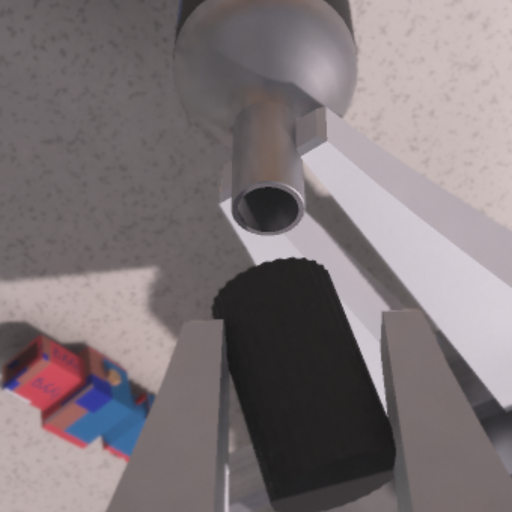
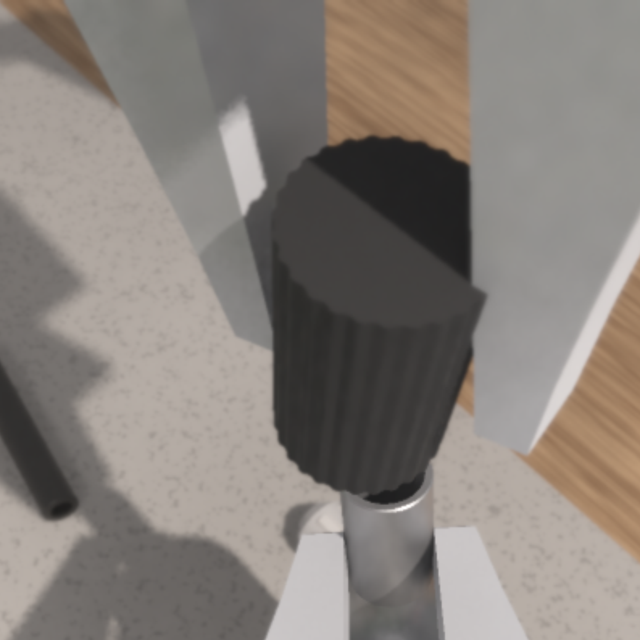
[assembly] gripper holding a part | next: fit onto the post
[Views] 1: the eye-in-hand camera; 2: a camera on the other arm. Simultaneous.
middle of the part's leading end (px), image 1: (271, 295)
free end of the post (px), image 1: (268, 210)
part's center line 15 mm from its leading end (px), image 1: (305, 390)
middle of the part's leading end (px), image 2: (359, 415)
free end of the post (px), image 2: (385, 473)
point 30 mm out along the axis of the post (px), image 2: (374, 245)
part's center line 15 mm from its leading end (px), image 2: (374, 330)
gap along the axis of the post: 12.8 mm
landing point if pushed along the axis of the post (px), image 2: (366, 498)
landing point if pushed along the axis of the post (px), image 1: (270, 230)

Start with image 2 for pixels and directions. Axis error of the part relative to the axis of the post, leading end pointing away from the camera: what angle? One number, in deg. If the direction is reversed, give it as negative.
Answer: 17

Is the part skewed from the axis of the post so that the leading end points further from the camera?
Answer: yes

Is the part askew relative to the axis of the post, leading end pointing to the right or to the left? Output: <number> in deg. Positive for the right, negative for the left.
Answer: -7

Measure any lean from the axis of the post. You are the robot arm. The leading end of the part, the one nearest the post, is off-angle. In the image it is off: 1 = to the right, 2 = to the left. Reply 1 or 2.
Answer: 2

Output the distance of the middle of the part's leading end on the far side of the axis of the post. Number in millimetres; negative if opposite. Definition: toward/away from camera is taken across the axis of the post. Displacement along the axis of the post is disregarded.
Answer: -3.4

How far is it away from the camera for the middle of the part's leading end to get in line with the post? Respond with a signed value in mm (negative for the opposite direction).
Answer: 3.4

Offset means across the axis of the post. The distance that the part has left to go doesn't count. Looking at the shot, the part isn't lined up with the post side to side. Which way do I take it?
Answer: Right

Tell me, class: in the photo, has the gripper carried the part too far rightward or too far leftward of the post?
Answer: It has carried it too far leftward.

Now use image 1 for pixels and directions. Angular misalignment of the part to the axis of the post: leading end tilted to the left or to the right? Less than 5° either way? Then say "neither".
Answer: left

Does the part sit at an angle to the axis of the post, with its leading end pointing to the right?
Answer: no
